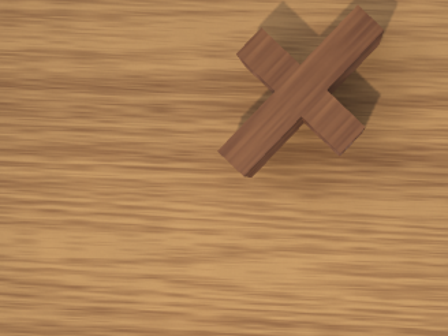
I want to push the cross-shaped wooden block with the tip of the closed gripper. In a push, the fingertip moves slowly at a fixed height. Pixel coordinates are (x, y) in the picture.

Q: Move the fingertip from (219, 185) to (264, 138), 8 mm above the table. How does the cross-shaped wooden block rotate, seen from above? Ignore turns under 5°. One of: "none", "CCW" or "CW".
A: none
